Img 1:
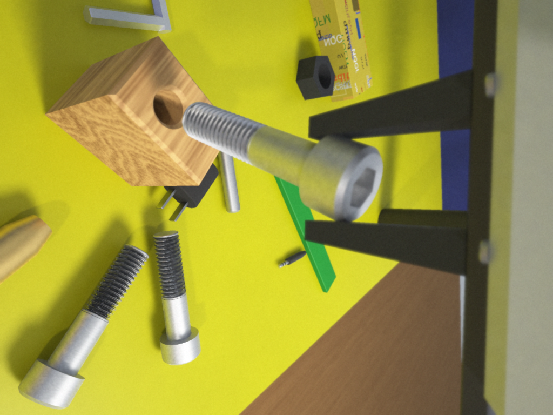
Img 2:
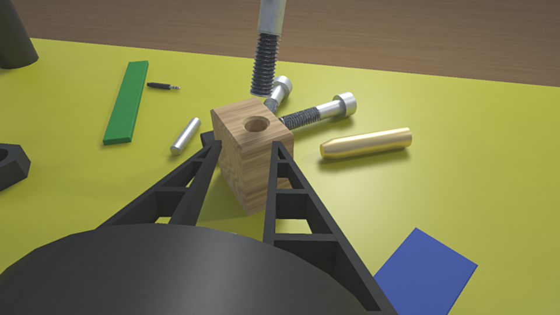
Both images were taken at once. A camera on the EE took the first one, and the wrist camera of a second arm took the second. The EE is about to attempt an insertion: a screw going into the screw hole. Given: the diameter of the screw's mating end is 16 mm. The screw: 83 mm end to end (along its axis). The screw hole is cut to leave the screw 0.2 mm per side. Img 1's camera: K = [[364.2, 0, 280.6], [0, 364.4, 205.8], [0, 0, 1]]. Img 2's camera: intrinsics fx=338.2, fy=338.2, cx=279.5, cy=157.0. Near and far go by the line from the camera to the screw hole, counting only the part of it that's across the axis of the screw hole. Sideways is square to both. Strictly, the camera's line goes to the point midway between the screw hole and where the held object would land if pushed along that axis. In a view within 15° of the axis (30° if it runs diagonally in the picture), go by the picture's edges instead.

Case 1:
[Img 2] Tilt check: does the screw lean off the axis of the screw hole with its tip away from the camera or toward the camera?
Toward
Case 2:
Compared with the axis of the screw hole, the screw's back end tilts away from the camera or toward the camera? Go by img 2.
Away
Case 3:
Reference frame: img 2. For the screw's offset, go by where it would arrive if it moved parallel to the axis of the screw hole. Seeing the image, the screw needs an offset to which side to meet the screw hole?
The left
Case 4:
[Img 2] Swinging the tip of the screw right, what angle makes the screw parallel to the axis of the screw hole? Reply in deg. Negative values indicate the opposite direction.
+11
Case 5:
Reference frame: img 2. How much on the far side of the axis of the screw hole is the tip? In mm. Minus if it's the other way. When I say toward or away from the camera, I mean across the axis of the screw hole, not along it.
+6.7
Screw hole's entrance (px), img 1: x=171, y=106
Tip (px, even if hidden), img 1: x=197, y=119
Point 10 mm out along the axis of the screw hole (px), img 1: x=185, y=103
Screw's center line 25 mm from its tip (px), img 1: x=235, y=135
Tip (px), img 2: x=260, y=94
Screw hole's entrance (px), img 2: x=255, y=123
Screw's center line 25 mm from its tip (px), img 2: x=265, y=57
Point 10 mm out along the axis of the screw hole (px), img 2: x=254, y=111
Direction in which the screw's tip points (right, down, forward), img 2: [-0.15, 0.92, 0.36]
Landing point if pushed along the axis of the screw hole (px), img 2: x=262, y=118
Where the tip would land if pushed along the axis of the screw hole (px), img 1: x=169, y=124
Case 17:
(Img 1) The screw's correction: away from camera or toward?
Away from the camera.
